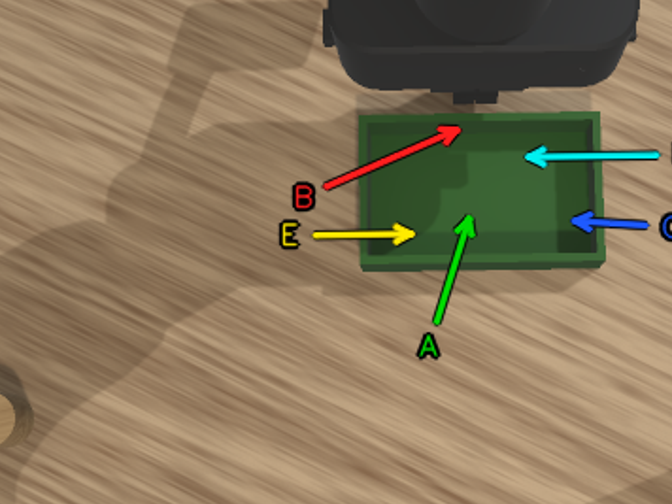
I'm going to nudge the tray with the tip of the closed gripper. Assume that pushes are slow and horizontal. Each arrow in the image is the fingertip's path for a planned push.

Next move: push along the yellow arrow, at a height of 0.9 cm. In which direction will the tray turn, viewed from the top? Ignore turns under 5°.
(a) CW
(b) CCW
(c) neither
b
